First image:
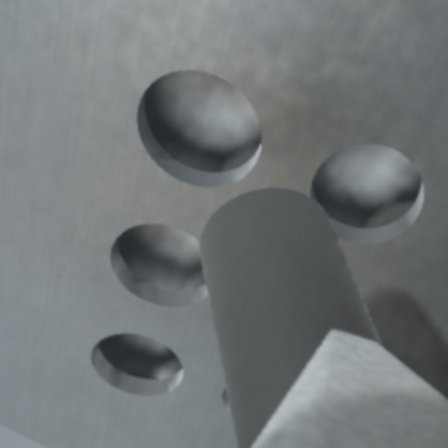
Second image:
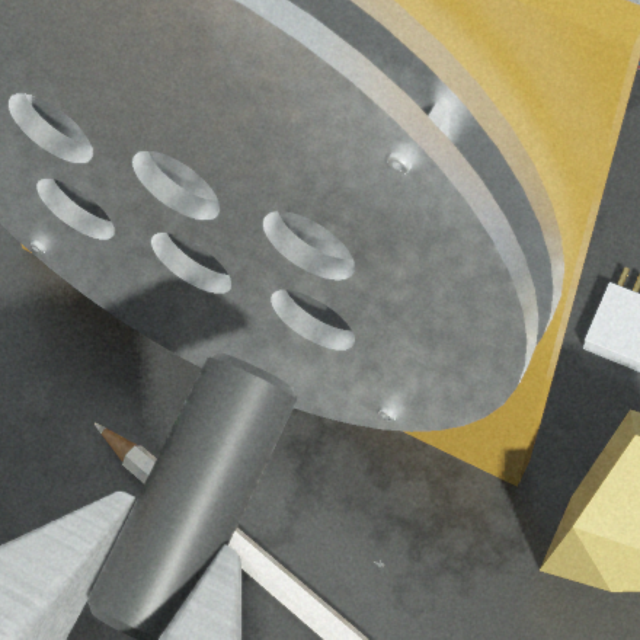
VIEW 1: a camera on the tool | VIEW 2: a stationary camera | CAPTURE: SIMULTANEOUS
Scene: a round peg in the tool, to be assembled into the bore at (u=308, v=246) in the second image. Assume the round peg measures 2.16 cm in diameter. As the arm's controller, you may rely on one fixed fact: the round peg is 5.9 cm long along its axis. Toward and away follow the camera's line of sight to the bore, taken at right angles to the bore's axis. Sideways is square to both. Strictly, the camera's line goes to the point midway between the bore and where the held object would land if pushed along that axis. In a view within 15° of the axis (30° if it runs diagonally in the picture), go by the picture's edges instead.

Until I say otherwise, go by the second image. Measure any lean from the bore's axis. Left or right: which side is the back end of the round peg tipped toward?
Right
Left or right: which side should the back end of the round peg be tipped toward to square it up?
Left
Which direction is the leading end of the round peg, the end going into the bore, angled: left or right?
left
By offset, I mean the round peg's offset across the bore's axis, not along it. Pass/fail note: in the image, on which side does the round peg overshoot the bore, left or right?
Right
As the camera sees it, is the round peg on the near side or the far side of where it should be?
the far side
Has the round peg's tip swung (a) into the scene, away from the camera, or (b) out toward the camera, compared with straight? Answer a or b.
b
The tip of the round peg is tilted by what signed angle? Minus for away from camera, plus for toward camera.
+16°
